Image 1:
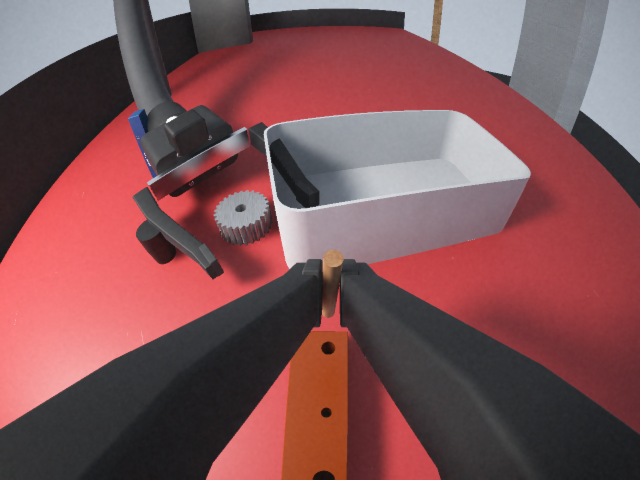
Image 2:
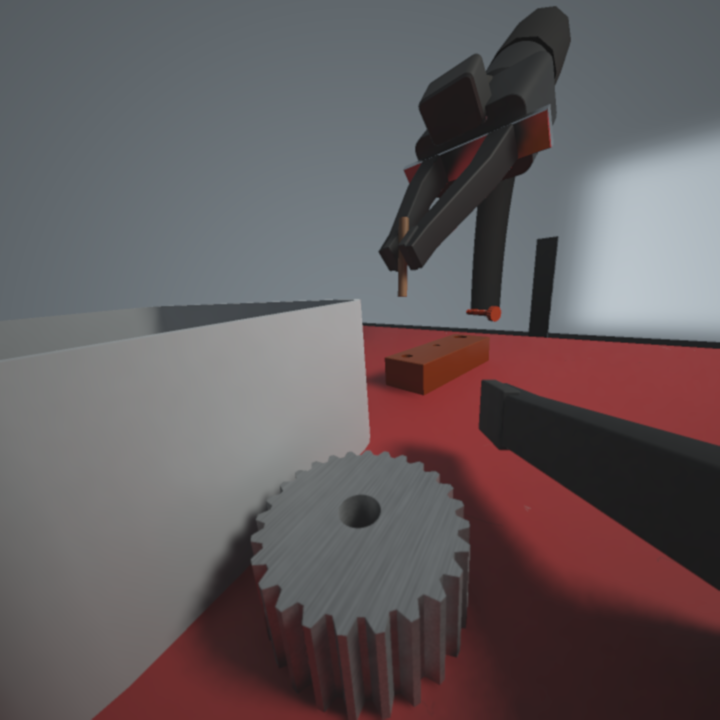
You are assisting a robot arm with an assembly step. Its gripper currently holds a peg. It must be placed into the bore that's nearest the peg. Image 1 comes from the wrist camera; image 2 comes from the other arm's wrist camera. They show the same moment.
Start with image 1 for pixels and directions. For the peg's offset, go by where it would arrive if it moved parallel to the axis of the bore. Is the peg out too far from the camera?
Yes
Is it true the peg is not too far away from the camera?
No
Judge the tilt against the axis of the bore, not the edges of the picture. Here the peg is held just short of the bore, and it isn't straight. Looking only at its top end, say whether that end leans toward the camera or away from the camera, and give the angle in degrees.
Toward the camera, 8°
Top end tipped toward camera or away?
toward
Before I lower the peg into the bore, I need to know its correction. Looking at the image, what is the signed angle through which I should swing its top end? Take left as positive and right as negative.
2°
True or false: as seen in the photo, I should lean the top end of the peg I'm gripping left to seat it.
True
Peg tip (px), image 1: (328, 311)
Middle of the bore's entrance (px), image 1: (328, 348)
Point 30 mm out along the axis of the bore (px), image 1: (327, 327)
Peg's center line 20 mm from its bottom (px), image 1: (329, 295)
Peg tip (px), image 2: (402, 296)
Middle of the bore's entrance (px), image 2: (407, 356)
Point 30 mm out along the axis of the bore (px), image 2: (405, 314)
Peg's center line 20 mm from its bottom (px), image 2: (402, 266)
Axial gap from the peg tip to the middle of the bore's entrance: 42.3 mm
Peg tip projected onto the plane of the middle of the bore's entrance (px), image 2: (404, 356)
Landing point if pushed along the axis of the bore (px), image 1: (328, 343)
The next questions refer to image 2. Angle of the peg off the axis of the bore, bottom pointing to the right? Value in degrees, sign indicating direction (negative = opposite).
-3
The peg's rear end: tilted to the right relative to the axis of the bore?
Yes
